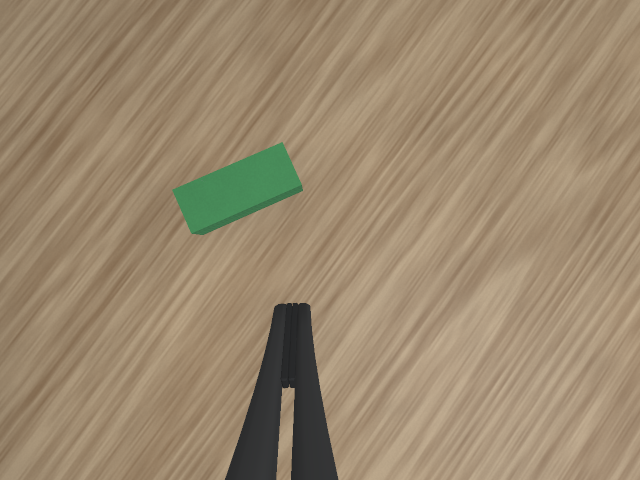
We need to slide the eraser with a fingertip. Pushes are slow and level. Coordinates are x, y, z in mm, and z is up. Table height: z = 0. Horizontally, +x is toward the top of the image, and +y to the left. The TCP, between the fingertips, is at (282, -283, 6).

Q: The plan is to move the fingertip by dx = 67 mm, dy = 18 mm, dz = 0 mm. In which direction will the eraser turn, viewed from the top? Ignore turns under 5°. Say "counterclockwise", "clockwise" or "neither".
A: counterclockwise

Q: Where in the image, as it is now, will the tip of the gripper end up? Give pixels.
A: (253, 156)

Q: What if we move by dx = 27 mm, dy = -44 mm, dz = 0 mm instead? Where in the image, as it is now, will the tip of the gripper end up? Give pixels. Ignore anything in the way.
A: (391, 245)

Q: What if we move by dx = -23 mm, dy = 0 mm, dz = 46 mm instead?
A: (276, 440)
